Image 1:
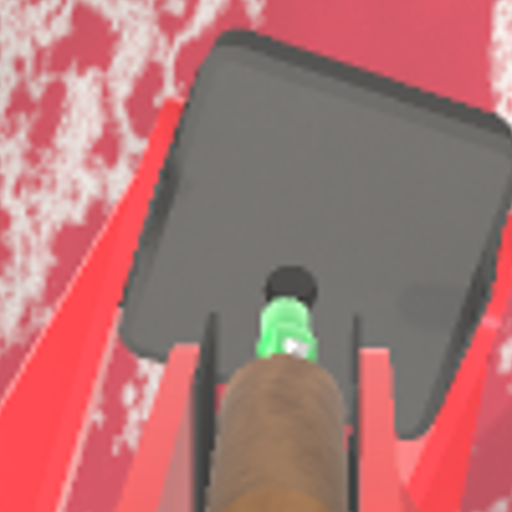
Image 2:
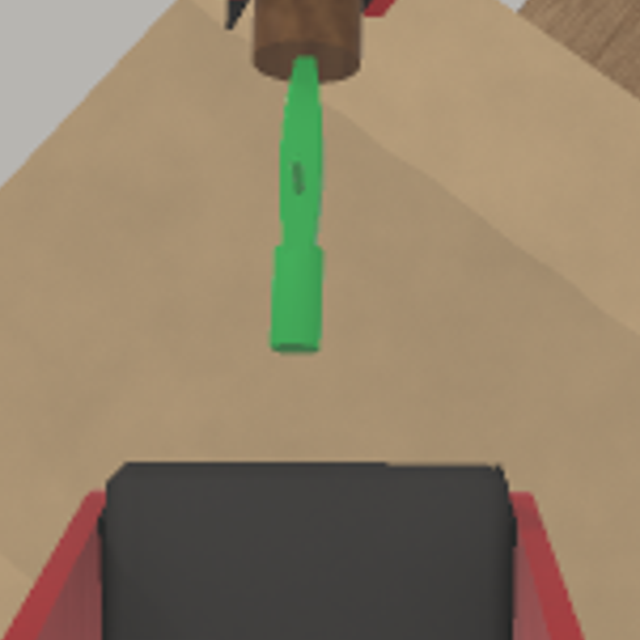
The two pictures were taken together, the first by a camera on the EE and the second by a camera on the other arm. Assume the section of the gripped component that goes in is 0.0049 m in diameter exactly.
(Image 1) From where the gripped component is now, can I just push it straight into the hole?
Yes. It's lined up and straight, so push it straight in.

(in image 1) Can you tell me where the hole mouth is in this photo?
x=291, y=290

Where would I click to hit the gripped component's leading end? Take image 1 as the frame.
x=286, y=321

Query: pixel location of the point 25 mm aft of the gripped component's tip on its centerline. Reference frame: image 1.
x=282, y=399

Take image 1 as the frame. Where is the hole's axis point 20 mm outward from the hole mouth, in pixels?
x=283, y=341

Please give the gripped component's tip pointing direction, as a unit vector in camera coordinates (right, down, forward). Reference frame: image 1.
[-0.05, -0.27, 0.96]

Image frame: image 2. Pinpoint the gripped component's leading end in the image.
x=295, y=349

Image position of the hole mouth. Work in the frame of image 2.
x=294, y=483

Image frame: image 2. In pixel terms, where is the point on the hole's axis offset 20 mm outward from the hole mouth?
x=296, y=276

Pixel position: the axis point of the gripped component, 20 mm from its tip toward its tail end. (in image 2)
x=302, y=148

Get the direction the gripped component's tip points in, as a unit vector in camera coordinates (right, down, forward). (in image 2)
[-0.03, 0.99, -0.16]

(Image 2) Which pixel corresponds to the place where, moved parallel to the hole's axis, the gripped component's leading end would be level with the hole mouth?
x=293, y=483

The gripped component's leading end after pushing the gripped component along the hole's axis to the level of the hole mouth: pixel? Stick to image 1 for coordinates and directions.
x=290, y=289

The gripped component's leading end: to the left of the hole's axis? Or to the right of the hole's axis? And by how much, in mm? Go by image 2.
0.1 mm left
